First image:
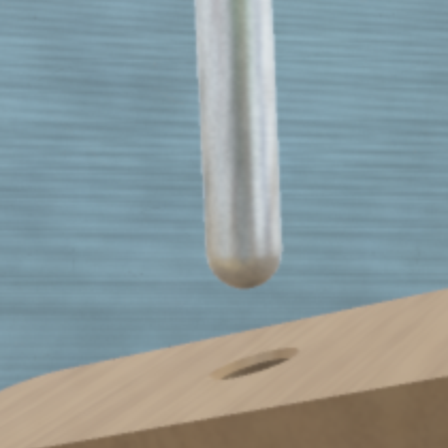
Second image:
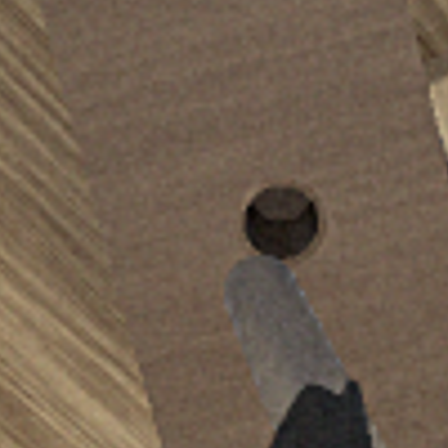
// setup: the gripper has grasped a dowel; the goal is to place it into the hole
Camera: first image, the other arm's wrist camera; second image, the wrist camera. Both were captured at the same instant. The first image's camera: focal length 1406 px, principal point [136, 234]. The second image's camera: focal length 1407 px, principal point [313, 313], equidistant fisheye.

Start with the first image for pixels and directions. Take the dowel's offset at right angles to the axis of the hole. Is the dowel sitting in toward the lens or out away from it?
in

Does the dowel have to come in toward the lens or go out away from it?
out

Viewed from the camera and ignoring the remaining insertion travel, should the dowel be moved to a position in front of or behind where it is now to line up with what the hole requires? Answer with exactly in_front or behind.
behind

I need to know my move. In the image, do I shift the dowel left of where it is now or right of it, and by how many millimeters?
Left of it, 2 mm

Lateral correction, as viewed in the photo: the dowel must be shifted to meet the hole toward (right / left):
Left

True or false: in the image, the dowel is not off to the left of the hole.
True

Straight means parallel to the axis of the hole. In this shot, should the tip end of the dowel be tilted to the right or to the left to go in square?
It should be tilted to the right.

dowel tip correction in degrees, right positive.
15
